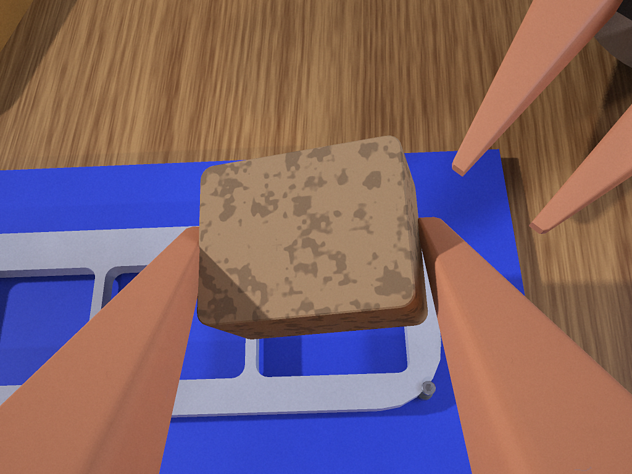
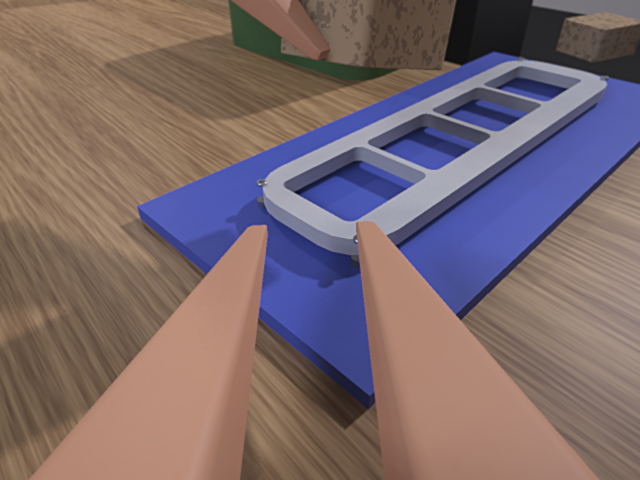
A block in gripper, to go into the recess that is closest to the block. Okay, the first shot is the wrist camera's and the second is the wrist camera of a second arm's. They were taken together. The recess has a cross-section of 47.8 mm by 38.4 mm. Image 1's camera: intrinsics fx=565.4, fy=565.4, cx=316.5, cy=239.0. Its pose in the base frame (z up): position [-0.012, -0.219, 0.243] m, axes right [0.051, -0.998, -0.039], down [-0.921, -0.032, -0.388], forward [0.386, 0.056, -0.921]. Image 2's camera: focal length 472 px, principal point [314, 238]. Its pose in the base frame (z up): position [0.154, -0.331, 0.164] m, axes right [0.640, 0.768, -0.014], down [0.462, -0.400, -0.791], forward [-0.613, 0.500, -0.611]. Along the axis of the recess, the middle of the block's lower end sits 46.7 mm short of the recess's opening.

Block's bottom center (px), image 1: [327, 258]
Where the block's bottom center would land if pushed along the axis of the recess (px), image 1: [330, 310]
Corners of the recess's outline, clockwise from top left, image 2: [278, 184], [358, 145], [429, 175], [350, 224]
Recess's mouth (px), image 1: [330, 314]
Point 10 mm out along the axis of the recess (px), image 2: [356, 157]
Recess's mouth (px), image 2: [355, 179]
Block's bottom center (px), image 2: [363, 61]
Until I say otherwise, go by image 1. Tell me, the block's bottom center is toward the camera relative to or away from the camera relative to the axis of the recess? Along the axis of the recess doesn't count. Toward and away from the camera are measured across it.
Away
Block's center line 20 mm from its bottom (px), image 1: [302, 234]
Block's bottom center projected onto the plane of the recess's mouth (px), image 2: [357, 180]
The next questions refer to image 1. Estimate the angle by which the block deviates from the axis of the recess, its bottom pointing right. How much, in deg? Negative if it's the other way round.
15
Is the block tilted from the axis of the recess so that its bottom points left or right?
Right
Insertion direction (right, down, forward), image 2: [0.01, 0.79, 0.61]
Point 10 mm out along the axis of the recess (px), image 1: [330, 305]
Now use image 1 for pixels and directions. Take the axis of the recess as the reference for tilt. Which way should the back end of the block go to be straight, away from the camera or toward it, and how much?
Away from the camera, 5 degrees.
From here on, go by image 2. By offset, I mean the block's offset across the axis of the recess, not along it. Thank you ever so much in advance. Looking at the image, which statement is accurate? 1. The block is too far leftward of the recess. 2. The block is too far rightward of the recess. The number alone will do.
2
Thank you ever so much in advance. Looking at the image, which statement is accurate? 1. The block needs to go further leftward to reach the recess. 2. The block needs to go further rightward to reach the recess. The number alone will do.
1
